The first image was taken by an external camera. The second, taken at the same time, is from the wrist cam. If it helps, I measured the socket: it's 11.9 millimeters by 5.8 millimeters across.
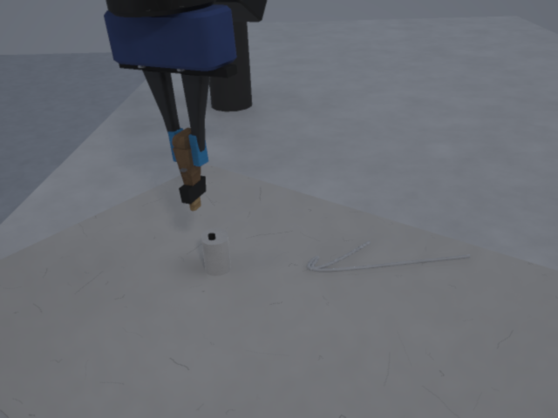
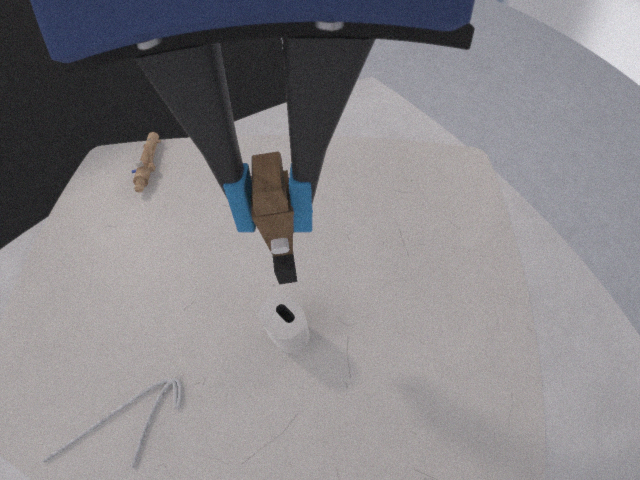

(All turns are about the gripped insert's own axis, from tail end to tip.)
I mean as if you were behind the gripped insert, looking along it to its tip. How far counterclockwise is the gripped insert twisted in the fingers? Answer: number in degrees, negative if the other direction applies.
9.4
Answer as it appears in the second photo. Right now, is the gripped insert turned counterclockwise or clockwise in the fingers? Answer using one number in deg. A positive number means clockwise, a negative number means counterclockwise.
-9.4
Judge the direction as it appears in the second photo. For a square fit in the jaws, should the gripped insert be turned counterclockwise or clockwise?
clockwise
